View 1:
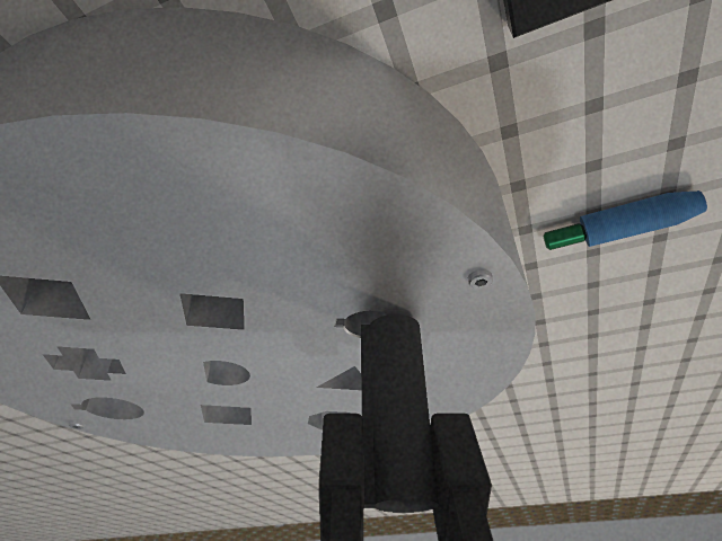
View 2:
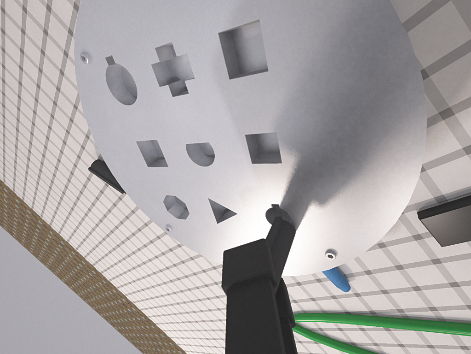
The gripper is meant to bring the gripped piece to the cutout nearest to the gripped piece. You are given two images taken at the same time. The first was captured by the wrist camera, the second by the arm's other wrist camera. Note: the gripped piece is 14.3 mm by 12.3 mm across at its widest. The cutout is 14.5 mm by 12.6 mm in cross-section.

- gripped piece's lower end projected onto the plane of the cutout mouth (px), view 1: (393, 321)

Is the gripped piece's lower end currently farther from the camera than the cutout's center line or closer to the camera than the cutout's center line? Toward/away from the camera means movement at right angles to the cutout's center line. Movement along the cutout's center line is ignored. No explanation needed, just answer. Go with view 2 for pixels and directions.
farther

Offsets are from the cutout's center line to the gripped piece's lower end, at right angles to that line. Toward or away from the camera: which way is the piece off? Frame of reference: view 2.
Away from the camera
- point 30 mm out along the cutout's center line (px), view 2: (256, 266)
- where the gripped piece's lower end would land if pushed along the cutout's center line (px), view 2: (284, 227)
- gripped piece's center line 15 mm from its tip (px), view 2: (274, 252)
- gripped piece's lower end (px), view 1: (394, 327)
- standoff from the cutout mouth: 2 mm
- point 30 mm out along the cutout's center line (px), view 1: (373, 450)

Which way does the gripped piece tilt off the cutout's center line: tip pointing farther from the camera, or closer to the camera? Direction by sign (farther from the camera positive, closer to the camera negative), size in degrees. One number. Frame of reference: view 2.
0
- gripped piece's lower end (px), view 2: (283, 229)
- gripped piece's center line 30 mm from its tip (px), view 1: (402, 456)
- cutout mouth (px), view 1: (369, 325)
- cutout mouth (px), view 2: (277, 217)

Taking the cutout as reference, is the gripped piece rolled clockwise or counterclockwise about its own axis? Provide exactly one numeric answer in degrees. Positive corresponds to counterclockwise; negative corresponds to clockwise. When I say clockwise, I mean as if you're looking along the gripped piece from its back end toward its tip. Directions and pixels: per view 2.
9

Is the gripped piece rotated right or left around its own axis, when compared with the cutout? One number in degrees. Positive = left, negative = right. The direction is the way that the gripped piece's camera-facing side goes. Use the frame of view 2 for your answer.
9
